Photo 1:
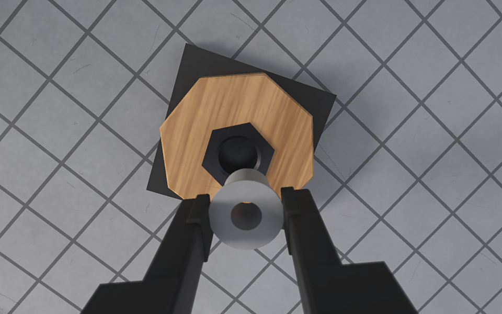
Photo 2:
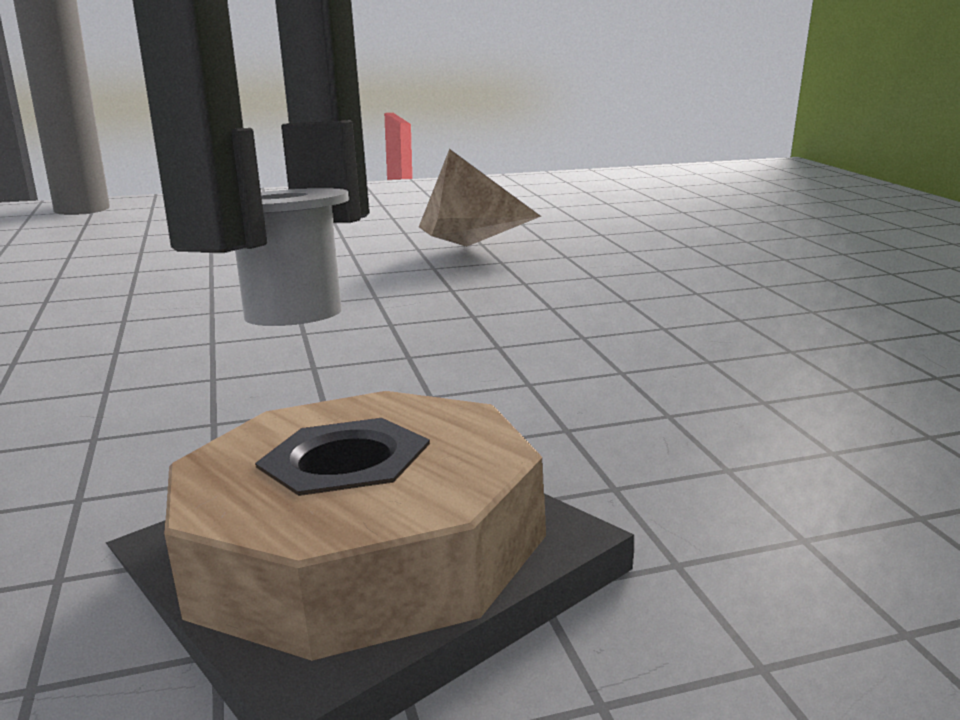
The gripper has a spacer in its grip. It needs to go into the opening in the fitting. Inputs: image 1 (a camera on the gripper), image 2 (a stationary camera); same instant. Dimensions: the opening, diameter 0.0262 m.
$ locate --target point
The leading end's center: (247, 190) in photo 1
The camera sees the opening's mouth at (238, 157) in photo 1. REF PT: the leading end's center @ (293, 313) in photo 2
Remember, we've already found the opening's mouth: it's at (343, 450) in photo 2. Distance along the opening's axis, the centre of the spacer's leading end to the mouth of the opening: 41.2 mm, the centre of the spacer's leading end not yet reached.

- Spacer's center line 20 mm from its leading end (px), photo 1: (246, 206)
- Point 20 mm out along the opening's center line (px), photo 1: (237, 167)
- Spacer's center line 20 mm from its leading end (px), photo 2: (284, 239)
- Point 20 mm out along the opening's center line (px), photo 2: (335, 384)
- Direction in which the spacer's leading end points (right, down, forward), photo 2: [0.05, 0.96, 0.29]
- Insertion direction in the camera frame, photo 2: [0.07, 0.95, 0.32]
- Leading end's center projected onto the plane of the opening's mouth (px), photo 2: (313, 453)
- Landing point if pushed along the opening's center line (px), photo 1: (245, 167)

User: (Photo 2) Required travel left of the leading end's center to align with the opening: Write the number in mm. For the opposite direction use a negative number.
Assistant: -8.5

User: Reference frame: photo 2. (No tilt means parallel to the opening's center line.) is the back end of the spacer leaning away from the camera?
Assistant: yes

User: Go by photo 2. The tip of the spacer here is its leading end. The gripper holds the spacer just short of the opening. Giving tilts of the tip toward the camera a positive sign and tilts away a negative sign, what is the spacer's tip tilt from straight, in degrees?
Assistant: +2°

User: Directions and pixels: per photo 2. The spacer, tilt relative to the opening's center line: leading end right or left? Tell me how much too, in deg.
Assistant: 1° left

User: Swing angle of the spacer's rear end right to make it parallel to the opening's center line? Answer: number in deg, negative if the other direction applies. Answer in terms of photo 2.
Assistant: -1

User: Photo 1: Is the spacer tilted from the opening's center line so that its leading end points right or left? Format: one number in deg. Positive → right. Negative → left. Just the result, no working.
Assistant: 2

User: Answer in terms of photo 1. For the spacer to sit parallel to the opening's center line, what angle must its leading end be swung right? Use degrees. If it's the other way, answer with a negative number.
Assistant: -2
